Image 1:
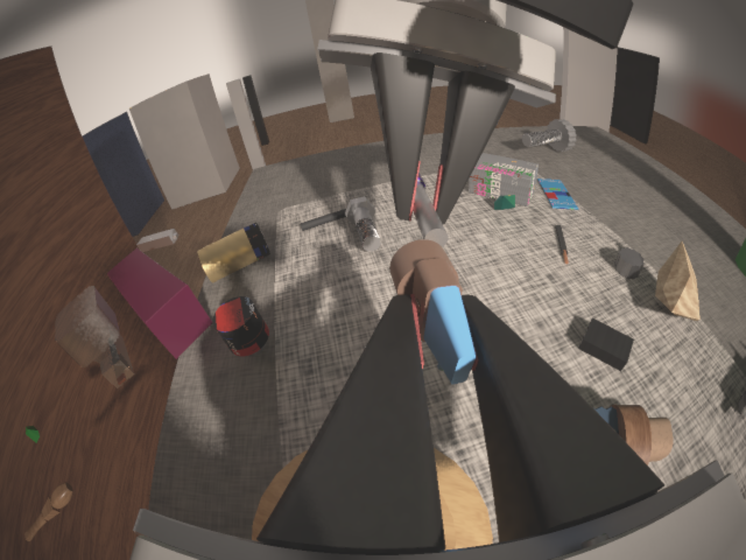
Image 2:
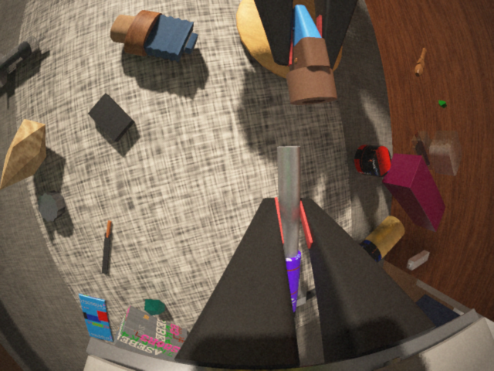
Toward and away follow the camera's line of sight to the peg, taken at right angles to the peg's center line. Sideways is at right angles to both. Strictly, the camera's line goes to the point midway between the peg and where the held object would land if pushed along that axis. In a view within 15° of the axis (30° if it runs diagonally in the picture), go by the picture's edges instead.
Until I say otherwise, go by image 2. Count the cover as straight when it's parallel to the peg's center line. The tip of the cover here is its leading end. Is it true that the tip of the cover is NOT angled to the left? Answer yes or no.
yes
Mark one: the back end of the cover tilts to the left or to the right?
left
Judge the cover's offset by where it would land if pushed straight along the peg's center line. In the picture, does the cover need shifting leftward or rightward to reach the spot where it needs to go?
It needs shifting leftward.
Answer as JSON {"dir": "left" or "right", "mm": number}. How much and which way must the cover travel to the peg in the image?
{"dir": "left", "mm": 12.9}
